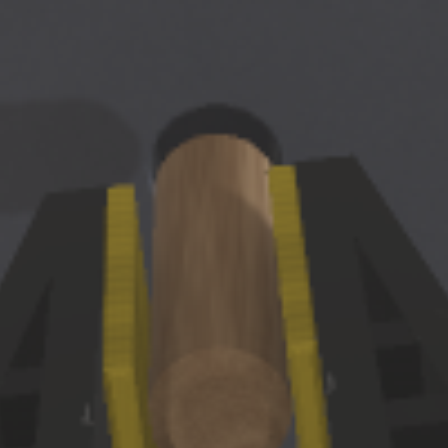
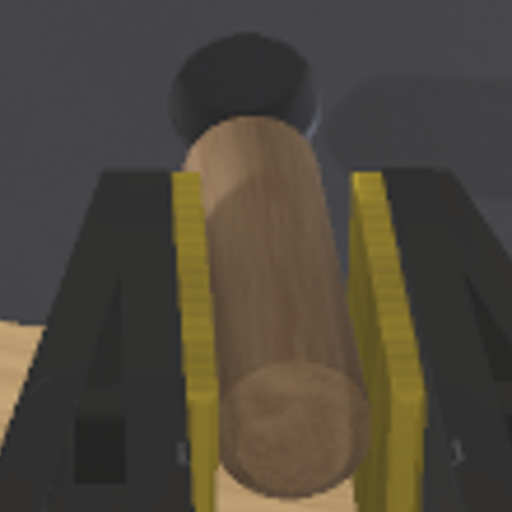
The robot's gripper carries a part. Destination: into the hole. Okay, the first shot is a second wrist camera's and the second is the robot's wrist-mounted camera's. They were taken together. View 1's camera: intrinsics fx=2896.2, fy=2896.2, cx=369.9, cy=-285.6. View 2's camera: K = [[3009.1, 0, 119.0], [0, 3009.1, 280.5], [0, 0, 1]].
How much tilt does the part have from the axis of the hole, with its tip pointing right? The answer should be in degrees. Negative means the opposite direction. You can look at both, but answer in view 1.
1
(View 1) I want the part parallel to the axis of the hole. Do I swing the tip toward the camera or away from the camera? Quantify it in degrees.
away, 1°
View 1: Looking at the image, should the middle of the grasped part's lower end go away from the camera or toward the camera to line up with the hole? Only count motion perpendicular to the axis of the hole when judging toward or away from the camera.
away
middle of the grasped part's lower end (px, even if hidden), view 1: (215, 184)
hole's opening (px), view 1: (215, 167)
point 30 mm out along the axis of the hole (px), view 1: (226, 351)
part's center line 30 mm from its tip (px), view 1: (219, 384)
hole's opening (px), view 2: (245, 102)
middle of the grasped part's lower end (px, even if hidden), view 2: (249, 169)
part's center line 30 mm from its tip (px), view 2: (287, 399)
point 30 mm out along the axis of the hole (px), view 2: (271, 320)
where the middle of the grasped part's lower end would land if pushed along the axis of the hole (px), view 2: (244, 125)
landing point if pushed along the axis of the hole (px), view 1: (213, 146)
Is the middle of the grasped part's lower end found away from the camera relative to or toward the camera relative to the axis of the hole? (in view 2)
away
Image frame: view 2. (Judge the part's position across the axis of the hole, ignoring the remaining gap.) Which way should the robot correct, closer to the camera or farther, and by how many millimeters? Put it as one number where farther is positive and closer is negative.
-2 mm
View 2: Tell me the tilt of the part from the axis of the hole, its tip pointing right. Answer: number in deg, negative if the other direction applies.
-1
